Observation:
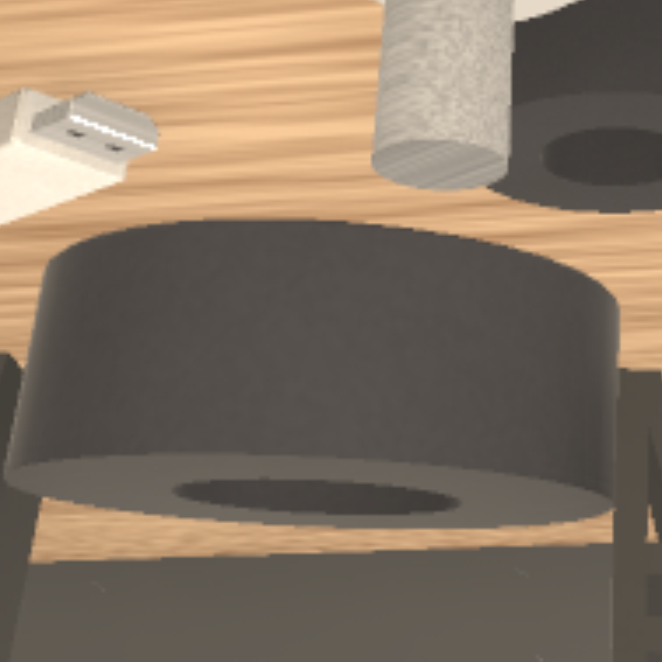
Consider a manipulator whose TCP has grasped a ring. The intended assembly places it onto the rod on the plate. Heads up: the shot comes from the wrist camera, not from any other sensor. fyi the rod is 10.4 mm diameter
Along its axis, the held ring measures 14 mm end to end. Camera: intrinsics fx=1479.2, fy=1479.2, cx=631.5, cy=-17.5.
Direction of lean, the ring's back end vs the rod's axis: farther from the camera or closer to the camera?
Farther
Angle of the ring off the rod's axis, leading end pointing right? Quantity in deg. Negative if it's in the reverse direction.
1
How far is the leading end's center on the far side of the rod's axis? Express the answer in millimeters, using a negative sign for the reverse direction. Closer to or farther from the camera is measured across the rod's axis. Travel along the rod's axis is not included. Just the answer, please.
-1.1
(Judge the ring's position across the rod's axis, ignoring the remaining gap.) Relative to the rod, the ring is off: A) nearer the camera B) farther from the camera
A
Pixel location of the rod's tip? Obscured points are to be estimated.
(440, 165)
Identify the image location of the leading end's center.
(340, 298)
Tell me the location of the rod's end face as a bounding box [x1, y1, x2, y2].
[371, 139, 507, 190]
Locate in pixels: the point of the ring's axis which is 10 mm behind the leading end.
(324, 442)
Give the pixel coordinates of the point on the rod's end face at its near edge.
(444, 139)
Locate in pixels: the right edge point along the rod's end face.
(508, 169)
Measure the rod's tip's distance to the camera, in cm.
11.5 cm
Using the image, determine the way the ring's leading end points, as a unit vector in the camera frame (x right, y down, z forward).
[0.02, -0.90, 0.44]
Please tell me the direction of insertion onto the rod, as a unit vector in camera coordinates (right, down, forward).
[-0.01, -0.87, 0.49]
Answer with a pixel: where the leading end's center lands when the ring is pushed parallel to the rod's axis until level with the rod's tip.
(353, 155)
